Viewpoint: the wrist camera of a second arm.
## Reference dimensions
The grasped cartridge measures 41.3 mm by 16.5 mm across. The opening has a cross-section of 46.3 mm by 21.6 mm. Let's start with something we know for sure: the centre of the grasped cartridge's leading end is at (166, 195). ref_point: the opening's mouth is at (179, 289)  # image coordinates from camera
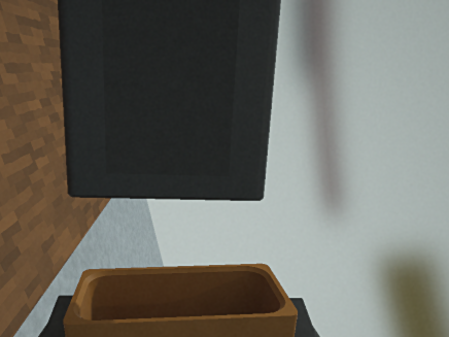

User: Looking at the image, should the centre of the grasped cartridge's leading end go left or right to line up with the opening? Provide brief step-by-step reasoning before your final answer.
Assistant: Leading end at (166, 195), opening at (179, 289)
Gap along the axis ≈ 22.8 mm
Pushed straight in, it lands at (168, 283)
Its miss has a component of 10.6 px left
Scale that way ≈ 4.03 px/mm
Offset = 10.6 / 4.03 = 2.6 mm
So: Right
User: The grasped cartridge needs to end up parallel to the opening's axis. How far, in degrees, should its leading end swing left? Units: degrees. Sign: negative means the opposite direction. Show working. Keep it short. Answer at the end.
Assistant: Leading end at (166, 195)
30 mm back along its center line: (169, 48)
If it were straight, that would be at (163, 43)
The difference has a component of 5.7 px right
At about 5.01 px/mm, that's 5.7 / 5.01 = 1.1 mm
Its rear end leans asin(1.1 / 30) = 2° that way, so its leading end points left
So: -2
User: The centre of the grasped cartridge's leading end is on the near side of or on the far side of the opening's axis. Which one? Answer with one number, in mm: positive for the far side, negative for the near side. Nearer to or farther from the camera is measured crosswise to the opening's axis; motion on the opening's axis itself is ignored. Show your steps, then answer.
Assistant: Leading end at (166, 195), opening at (179, 289)
Gap along the axis ≈ 22.8 mm
Pushed straight in, it lands at (168, 283)
Its miss has a component of 6.4 px to the far side
Scale that way ≈ 1.98 px/mm
Offset = 6.4 / 1.98 = 3.2 mm
So: 3.2
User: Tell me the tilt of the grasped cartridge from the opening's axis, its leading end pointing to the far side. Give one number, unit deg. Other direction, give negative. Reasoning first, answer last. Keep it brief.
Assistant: If it were straight, the grasped cartridge would be seen about 75° from end-on
It's seen about 83° from end-on
Its rear end leans 83 - 75 = 8° to the far side, so its leading end points to the near side
So: -8
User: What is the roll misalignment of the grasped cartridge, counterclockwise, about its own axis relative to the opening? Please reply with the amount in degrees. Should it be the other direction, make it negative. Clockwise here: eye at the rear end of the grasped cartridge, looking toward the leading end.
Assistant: 0
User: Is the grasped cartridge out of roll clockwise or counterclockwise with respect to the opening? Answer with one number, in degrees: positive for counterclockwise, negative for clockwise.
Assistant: 0
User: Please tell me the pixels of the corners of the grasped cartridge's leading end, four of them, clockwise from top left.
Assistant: (68, 197), (83, 189), (245, 193), (263, 201)
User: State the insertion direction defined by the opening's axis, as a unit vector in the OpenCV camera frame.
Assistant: [0.01, 0.91, 0.40]
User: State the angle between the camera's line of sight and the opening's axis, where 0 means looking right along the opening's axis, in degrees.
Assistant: 60°
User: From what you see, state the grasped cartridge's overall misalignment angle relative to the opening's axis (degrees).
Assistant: 9°
